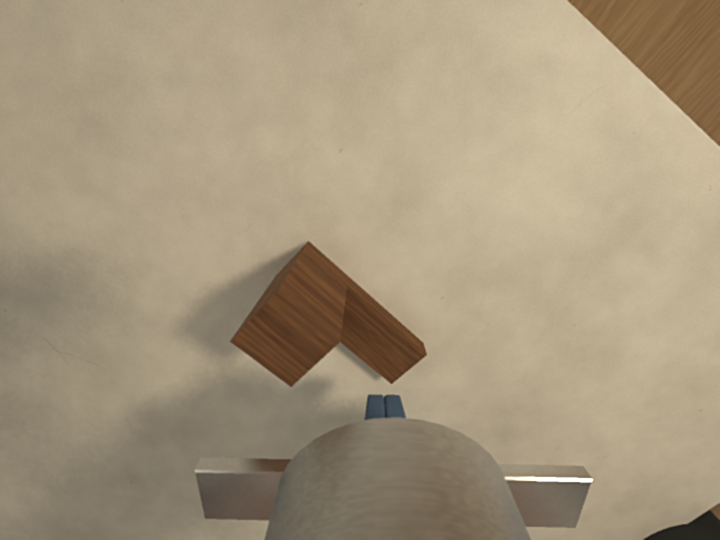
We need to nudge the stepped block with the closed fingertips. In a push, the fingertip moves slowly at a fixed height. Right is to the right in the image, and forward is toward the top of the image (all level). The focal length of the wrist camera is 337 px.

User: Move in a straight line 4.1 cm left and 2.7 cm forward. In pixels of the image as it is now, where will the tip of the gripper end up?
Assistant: (295, 353)

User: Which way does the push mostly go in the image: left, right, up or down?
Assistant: left

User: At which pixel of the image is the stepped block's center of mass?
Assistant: (323, 311)

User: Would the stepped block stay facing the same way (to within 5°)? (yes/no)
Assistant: no

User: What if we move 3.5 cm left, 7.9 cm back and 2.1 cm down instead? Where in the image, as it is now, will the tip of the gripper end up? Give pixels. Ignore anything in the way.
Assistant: (323, 479)

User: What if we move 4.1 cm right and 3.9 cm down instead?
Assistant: (448, 356)

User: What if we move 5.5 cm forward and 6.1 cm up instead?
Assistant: (401, 399)
